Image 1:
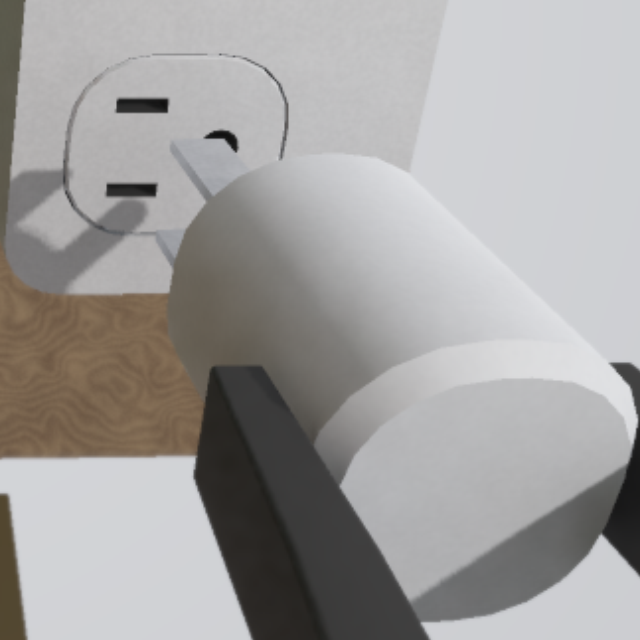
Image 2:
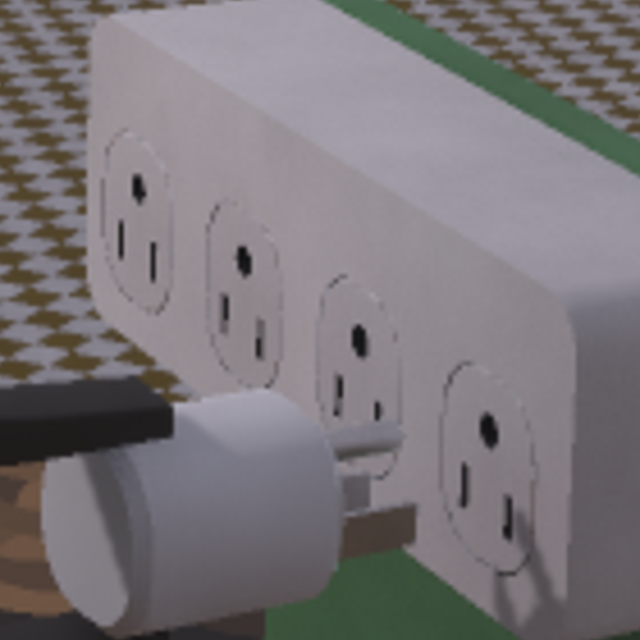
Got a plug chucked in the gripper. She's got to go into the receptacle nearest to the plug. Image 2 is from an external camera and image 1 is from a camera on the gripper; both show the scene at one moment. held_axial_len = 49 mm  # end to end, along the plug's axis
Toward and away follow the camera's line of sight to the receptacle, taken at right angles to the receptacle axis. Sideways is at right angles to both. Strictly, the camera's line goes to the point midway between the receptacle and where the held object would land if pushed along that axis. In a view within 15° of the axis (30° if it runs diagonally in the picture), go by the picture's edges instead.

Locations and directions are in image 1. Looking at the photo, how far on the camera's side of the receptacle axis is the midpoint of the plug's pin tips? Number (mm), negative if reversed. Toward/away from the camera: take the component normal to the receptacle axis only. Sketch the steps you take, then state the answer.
Image 1: tip at (228,187), receptacle at (174,148)
Image 2: tip at (394,472), receptacle at (487,469)
Let g be the gap along the axis, d the offset away from image 1's camera, and s the offset to the right in image 1
s ≈ 2.4 mm
In image 1 it looks 7.2 mm out along the axis: 0.56 g + 0.83 d - 0.01 s = 7.2
In image 2 it looks 13.1 mm out along the axis: 0.88 g - 0.46 d + 0.11 s = 13.1
Solving: g = 14.1 mm, d = -0.8 mm
Final answer: 0.8
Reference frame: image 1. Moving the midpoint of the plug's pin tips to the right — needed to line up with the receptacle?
No
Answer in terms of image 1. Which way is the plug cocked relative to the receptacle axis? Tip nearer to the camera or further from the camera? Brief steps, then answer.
Tip at (228,187)
30 mm back along its center line: (357,354)
If it were straight, that would be at (351,343)
The difference has a component of 13.1 px further from the camera
At about 8.24 px/mm, that's 13.1 / 8.24 = 1.6 mm
Its rear end leans asin(1.6 / 30) = 3° that way, so its tip points nearer to the camera
Final answer: Nearer
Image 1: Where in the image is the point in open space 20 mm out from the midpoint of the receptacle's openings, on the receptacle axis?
(234,228)
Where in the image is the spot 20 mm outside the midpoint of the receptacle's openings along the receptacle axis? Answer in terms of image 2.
(364,493)
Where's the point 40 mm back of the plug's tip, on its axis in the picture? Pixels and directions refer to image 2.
(142,520)
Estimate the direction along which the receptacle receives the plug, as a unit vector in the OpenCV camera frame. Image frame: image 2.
[0.82, -0.08, 0.56]
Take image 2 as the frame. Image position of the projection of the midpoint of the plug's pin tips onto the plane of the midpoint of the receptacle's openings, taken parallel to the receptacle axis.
(480,455)
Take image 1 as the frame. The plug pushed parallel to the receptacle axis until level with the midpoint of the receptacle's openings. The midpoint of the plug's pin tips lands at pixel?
(186,134)
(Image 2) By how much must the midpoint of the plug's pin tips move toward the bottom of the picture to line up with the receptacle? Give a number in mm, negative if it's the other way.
2.1
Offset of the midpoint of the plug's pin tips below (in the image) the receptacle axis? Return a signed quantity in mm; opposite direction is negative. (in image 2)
-2.1
